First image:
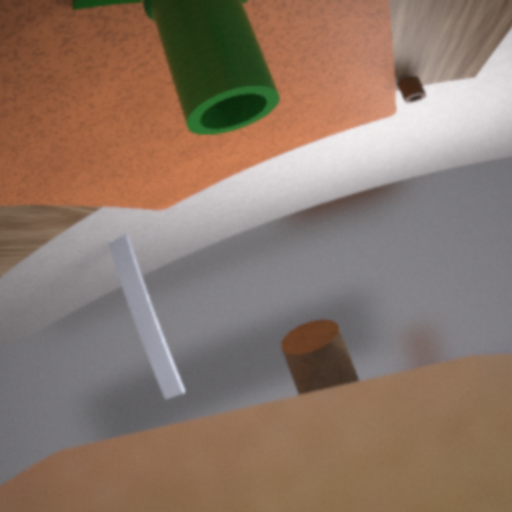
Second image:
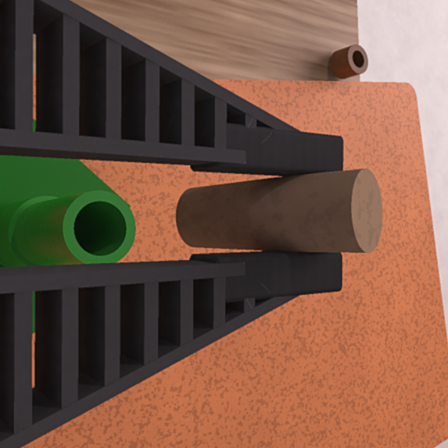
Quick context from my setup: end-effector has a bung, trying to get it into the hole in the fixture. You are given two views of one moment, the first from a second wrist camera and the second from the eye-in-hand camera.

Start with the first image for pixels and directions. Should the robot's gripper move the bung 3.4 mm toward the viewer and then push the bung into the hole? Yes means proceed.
No. That move goes the wrong way. Tilt the bung's rear end 20 degrees toward the viewer, pivoting on its tip. Shift the bung 3.4 mm away from the viewer. Then slide it straight in.
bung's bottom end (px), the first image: [309, 335]
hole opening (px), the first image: [233, 112]
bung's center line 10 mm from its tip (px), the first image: [321, 368]
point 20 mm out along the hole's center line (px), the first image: [256, 177]
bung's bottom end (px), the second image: [194, 217]
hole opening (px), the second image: [100, 228]
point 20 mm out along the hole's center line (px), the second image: [129, 225]
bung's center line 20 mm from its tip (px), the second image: [264, 214]
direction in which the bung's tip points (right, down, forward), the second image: [-0.88, 0.03, 0.47]
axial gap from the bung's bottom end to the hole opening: 61.8 mm
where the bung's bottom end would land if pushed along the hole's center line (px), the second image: [90, 227]
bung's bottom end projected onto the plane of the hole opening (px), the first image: [230, 107]
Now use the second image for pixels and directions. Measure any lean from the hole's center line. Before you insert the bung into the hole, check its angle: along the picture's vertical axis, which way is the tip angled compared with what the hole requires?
Up
